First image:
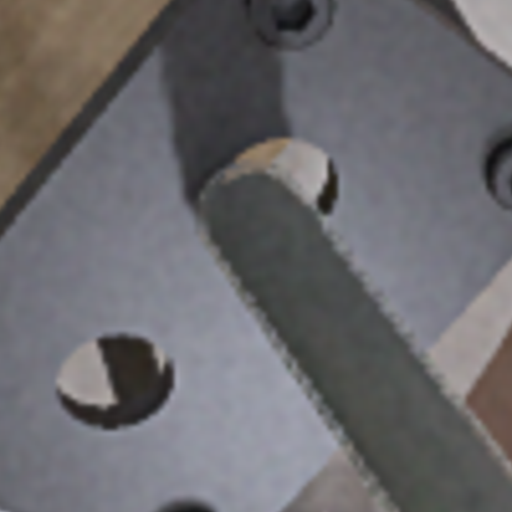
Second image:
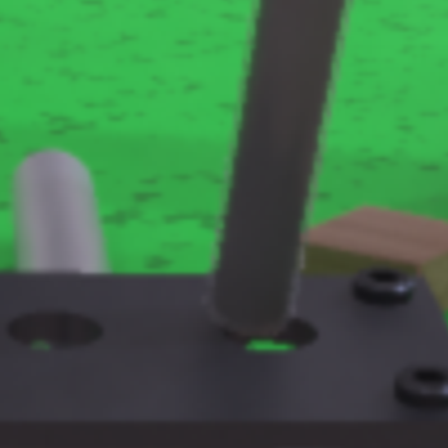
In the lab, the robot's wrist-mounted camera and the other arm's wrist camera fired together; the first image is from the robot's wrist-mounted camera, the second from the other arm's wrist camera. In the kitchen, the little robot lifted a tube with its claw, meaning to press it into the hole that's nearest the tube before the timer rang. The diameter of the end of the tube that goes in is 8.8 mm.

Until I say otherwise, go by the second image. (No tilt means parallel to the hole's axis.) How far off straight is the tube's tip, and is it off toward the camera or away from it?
7°, away from the camera
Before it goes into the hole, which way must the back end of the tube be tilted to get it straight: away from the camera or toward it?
The back end must be tilted 7° away from the camera.
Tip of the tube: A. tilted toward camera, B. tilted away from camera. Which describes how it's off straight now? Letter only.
B
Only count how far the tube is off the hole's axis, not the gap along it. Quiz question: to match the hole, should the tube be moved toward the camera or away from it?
Toward it
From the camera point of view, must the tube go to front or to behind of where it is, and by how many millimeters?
To front, 1.7 mm
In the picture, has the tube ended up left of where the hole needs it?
Yes
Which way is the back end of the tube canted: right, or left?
It's canted right.
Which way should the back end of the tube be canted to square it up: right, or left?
It should be canted left.
